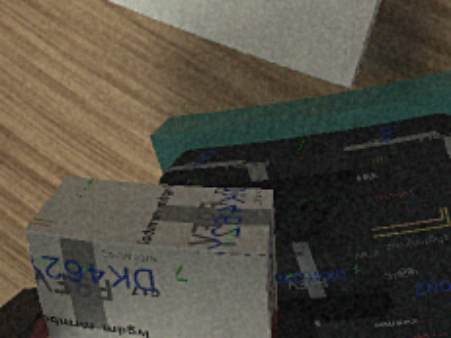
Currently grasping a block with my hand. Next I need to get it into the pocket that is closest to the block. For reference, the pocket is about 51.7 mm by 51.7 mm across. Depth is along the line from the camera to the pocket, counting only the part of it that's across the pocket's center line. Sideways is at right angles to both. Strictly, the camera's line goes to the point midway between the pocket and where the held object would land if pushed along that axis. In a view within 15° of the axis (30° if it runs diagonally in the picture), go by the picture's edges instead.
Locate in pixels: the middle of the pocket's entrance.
(286, 256)
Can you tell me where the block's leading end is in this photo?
(175, 268)
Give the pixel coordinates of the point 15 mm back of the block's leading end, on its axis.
(164, 303)
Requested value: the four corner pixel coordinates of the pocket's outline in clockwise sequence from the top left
(175, 187), (354, 168), (396, 314), (230, 323)
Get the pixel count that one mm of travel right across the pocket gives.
3.6
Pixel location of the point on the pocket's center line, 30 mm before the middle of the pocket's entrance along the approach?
(256, 324)
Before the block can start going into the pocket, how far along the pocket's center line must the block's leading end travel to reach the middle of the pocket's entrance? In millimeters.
26 mm
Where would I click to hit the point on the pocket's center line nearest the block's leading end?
(260, 314)
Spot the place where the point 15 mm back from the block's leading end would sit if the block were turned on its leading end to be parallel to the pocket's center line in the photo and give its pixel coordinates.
(150, 303)
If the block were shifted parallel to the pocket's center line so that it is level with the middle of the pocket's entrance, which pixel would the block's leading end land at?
(211, 216)
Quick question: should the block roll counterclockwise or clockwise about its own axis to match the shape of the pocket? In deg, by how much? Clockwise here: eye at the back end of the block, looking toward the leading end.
14° counterclockwise
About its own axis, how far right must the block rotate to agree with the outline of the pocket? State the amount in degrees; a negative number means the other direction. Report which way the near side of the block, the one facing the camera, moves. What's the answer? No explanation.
-14
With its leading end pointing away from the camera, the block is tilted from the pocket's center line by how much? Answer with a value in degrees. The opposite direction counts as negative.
8
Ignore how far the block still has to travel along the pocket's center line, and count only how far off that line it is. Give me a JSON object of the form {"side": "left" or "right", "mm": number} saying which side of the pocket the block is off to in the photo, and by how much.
{"side": "left", "mm": 24}
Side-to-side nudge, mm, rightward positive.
24 mm
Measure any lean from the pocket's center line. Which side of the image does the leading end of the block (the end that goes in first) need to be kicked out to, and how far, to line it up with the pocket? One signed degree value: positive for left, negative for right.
-10°
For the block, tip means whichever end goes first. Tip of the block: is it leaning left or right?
Left.
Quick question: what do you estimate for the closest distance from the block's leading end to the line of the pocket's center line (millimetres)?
24
